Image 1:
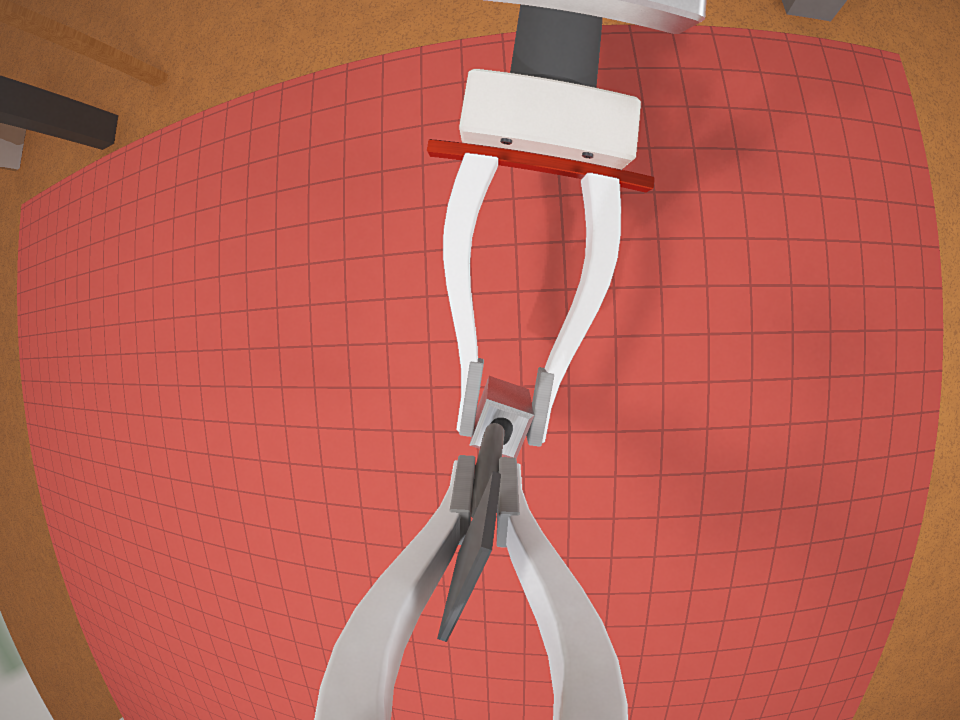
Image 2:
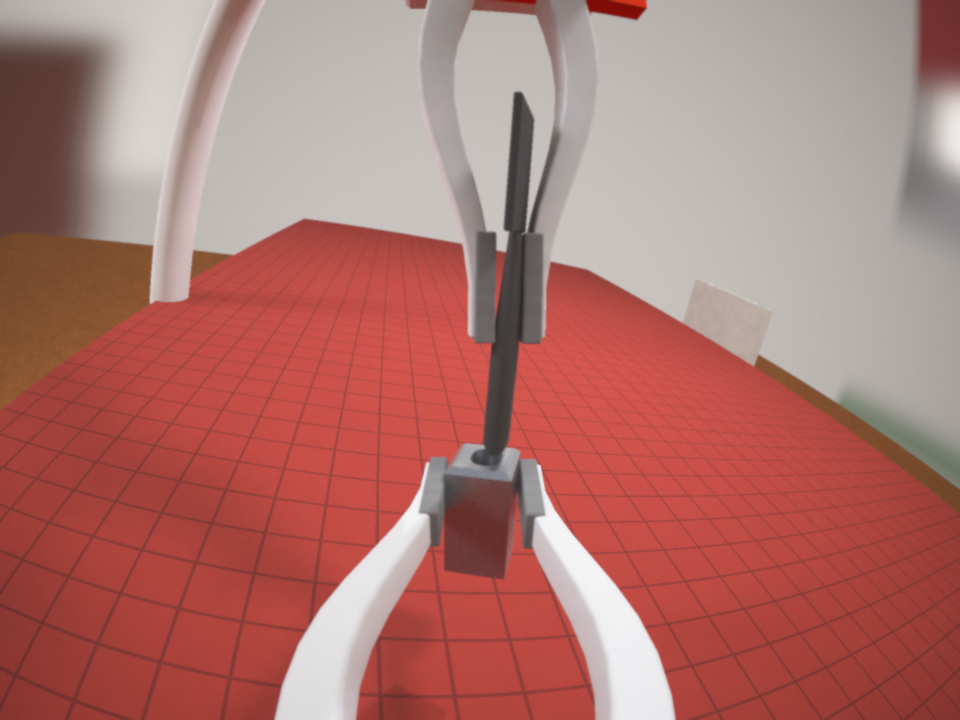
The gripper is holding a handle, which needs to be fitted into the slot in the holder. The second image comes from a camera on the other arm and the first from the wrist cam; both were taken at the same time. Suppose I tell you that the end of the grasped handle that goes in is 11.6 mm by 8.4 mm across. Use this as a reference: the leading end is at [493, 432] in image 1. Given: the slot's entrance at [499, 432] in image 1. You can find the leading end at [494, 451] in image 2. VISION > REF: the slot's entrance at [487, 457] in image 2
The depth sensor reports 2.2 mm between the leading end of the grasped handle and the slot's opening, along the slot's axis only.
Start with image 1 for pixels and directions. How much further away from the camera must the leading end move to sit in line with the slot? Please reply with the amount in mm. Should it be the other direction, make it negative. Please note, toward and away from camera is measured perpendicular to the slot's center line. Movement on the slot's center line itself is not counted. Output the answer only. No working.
+0.5
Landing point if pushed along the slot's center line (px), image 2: [494, 457]
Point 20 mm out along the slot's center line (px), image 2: [489, 401]
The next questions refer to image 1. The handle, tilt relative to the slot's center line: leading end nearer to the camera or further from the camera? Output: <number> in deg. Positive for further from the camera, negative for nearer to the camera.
+2
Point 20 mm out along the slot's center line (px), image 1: [499, 450]
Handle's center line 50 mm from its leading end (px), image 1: [484, 482]
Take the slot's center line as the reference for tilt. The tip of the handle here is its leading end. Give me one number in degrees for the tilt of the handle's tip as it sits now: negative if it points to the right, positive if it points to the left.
-3°
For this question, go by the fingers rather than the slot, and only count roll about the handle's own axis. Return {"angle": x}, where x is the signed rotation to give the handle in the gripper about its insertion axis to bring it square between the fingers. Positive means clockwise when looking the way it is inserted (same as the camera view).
{"angle": -18}
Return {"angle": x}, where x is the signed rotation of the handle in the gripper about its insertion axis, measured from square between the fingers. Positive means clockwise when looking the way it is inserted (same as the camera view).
{"angle": 18}
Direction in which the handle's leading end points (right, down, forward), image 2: [-0.08, 0.97, 0.25]
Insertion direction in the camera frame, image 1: [0.05, -0.20, 0.98]
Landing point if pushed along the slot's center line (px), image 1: [494, 430]
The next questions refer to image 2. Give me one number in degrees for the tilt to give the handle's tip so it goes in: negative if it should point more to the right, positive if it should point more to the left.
-3°
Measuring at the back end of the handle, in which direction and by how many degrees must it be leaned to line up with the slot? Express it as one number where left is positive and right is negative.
+3°
